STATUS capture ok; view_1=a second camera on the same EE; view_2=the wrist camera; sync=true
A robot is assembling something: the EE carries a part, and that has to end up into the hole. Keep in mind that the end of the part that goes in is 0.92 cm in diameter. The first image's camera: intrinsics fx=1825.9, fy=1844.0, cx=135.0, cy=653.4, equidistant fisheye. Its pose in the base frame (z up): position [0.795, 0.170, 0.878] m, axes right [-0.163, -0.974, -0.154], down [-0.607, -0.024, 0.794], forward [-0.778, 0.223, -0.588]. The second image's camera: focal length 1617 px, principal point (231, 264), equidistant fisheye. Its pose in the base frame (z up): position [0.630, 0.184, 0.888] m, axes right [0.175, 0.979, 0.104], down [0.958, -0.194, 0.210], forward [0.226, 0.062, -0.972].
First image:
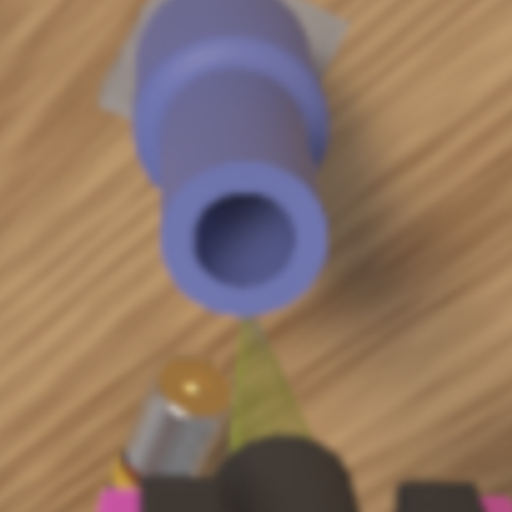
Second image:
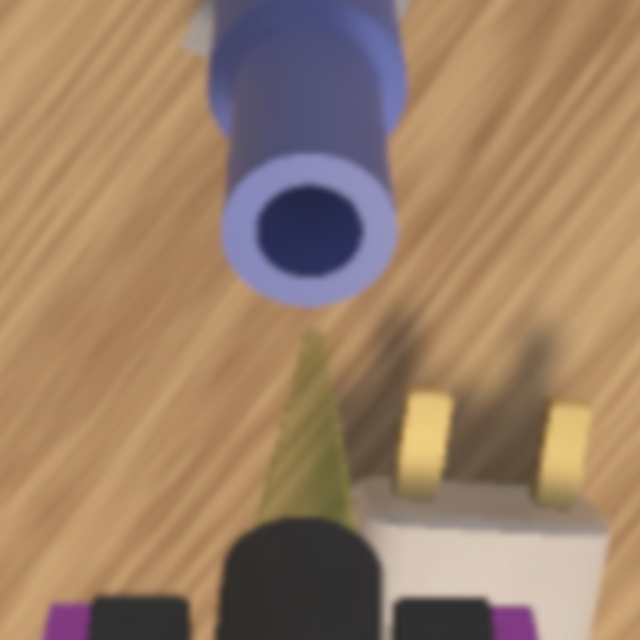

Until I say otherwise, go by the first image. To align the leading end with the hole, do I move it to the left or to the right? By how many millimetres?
right, 0.4 mm

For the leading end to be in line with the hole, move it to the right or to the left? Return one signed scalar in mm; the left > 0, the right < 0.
-0.4

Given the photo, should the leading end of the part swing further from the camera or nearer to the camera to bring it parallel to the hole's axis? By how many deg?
further, 0.4°

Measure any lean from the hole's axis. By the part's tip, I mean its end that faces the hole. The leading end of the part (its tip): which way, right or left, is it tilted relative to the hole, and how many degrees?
Left, 1.8°

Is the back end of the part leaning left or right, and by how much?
Right, 1.8°
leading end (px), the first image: (249, 324)
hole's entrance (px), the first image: (244, 240)
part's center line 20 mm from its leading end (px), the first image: (266, 418)
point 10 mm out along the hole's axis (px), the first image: (248, 276)
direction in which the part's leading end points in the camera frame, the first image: [-0.02, -0.58, 0.81]
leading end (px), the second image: (314, 336)
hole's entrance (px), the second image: (309, 231)
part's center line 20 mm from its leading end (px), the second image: (308, 465)
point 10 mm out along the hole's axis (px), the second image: (310, 280)
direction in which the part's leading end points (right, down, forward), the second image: [0.07, -0.51, 0.86]
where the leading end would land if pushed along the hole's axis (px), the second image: (312, 228)
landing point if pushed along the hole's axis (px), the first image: (241, 243)
